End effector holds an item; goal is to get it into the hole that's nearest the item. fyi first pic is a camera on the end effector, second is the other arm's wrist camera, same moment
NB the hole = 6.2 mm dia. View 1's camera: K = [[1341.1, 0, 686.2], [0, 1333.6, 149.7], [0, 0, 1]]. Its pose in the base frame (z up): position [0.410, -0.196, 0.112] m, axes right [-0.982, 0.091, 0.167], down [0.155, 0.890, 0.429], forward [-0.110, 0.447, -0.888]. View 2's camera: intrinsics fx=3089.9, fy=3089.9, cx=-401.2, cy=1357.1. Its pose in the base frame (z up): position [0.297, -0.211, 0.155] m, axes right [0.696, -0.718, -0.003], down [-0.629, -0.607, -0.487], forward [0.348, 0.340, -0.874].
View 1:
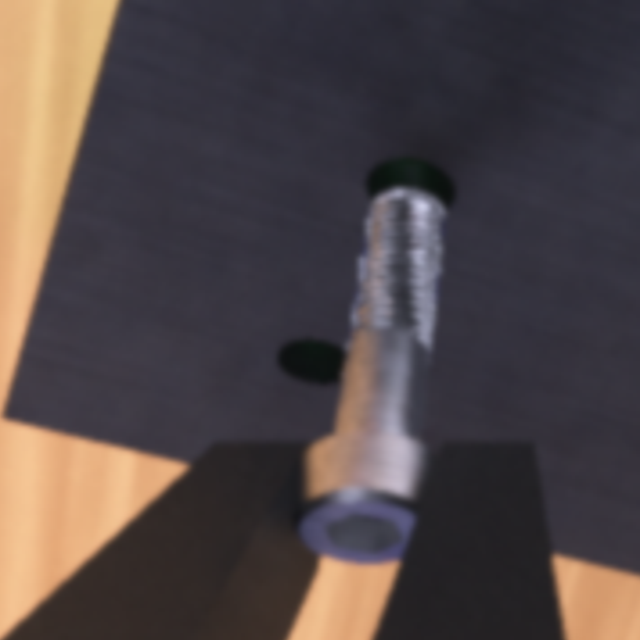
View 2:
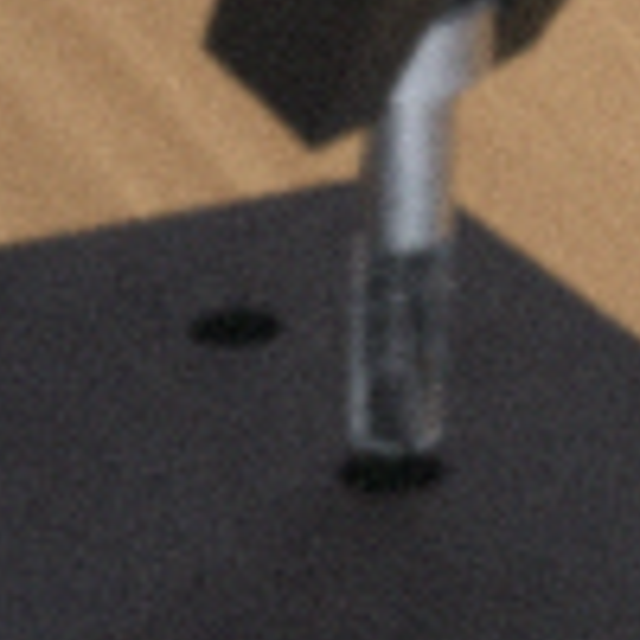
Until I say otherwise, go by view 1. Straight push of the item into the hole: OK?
Not yet. Tilt the item's back end 2.6 deg to the left, pivoting on its tip. Then push it straight in.
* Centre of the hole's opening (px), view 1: [411, 189]
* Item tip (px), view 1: [408, 212]
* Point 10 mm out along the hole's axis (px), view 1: [387, 304]
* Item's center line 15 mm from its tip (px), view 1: [382, 399]
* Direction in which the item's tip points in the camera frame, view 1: [-0.05, -0.70, 0.71]
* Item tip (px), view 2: [395, 433]
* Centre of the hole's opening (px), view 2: [391, 471]
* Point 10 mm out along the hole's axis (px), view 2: [404, 296]
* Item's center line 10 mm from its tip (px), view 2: [403, 257]
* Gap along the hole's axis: 2.3 mm
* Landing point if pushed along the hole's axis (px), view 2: [392, 473]
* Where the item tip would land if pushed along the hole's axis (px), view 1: [413, 187]
